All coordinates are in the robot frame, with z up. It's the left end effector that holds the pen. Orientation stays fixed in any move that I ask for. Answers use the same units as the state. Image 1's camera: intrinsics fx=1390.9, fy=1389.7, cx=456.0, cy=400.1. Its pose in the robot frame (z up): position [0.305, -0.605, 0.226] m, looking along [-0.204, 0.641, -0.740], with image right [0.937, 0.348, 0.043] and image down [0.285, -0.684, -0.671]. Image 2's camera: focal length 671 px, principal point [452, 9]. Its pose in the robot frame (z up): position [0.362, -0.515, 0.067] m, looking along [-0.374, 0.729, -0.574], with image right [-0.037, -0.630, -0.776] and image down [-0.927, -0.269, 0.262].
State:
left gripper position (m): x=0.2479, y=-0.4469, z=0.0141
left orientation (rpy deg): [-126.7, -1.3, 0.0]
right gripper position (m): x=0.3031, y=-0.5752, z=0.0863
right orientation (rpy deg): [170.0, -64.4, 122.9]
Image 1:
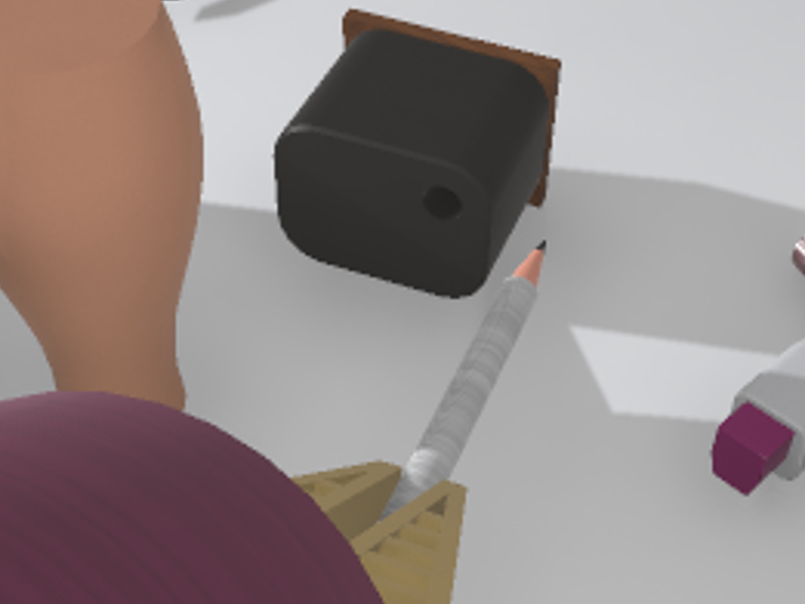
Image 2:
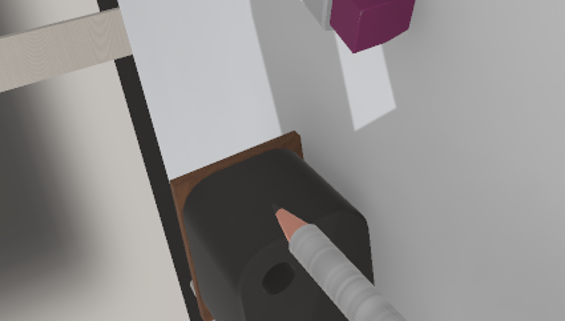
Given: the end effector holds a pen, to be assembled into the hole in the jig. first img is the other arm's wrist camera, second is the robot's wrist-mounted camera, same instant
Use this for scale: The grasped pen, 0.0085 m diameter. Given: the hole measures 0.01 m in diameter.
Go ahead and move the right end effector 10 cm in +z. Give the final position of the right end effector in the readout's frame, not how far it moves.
x=0.3031, y=-0.5752, z=0.1863
